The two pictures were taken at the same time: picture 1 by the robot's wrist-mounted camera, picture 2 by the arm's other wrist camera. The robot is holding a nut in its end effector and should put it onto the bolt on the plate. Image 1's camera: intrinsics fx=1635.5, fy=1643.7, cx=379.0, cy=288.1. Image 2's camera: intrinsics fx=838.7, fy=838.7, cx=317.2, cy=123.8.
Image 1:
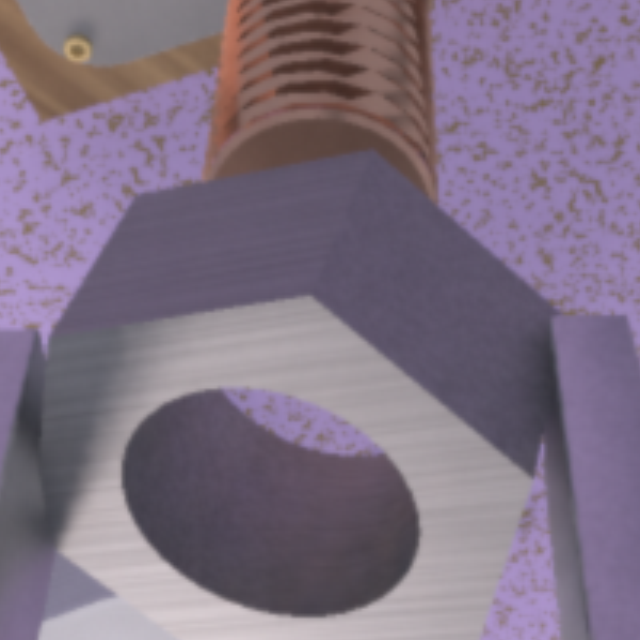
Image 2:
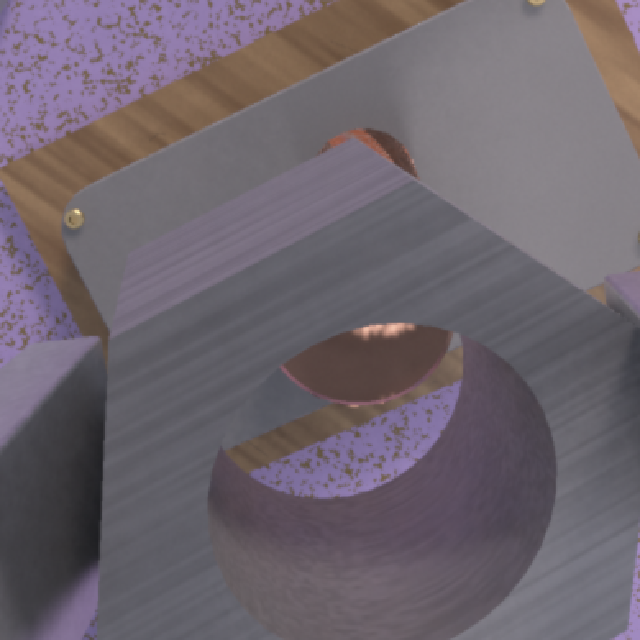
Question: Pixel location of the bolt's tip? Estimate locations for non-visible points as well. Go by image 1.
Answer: [319, 211]
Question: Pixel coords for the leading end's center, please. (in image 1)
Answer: [330, 350]
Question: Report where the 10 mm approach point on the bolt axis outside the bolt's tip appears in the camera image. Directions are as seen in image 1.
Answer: [316, 275]
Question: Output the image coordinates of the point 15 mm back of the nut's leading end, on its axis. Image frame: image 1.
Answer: [286, 463]
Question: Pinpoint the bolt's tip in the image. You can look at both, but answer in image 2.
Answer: [356, 312]
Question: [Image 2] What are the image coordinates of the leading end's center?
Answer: [335, 373]
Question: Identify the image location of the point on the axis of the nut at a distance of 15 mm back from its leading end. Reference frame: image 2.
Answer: [370, 456]
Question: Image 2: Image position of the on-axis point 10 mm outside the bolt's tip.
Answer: [354, 344]
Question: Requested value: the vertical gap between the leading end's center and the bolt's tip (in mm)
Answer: 20
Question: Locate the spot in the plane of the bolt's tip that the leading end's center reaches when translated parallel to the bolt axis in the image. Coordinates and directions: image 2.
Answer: [342, 305]
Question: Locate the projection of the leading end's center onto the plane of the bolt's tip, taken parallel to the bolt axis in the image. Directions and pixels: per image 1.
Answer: [335, 218]
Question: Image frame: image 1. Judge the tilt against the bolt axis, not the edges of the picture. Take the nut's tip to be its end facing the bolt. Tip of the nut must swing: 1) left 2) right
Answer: 1
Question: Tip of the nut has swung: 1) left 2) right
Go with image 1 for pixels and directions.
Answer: 2
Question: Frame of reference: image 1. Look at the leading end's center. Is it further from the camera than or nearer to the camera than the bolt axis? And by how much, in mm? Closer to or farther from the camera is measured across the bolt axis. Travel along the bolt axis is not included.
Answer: 1 mm further
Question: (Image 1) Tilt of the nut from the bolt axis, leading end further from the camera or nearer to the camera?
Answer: further
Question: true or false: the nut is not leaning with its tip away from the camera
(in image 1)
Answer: false
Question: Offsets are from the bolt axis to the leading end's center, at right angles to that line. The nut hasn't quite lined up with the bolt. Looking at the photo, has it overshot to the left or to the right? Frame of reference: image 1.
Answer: It has overshot to the right.
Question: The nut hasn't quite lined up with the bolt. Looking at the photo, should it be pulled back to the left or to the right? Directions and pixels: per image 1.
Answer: It should be pulled back to the left.
